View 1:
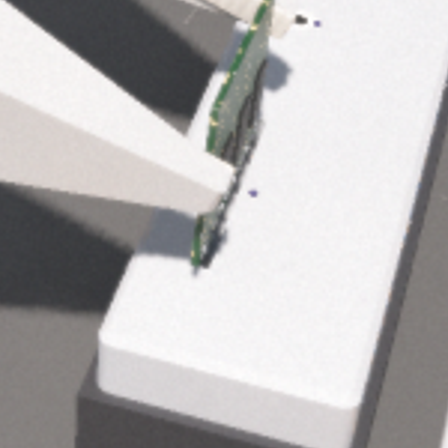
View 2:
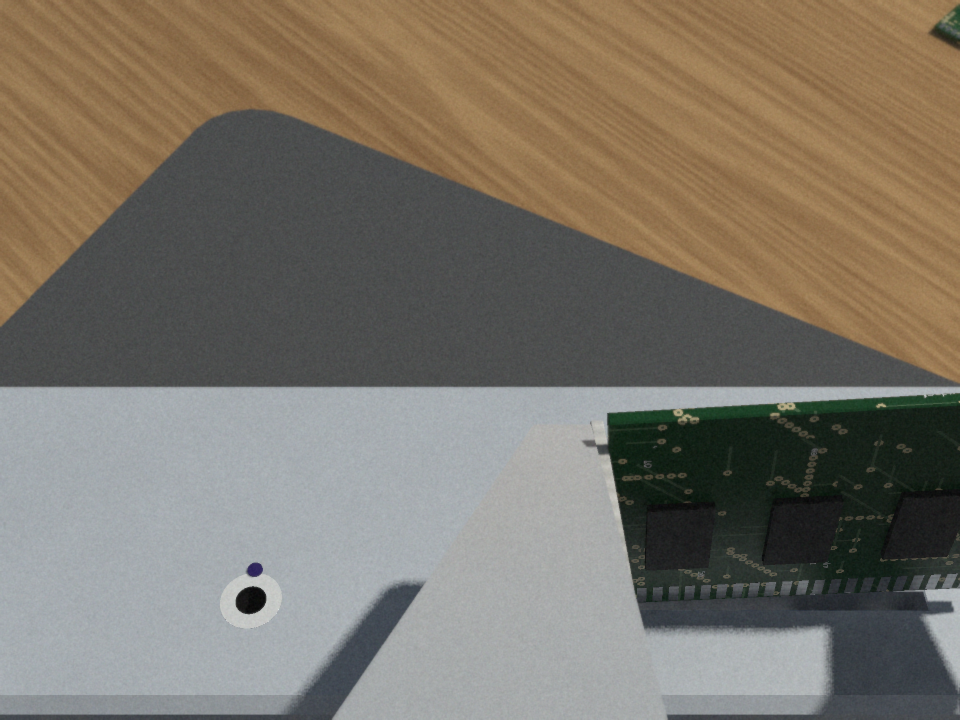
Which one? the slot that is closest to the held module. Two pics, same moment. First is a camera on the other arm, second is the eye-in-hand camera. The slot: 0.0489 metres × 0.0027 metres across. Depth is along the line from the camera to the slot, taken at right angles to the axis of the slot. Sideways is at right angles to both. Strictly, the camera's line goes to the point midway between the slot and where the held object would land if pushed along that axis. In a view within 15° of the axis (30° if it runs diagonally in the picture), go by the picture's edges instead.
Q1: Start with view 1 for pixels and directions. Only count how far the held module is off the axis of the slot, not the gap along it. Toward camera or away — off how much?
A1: 6.7 mm toward the camera.
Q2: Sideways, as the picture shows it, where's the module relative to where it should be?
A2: Too far left
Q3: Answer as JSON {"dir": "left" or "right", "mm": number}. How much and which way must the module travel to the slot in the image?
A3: {"dir": "right", "mm": 1.7}
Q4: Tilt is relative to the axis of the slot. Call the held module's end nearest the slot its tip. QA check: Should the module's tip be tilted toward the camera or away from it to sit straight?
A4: The tip should be tilted 5° away from the camera.
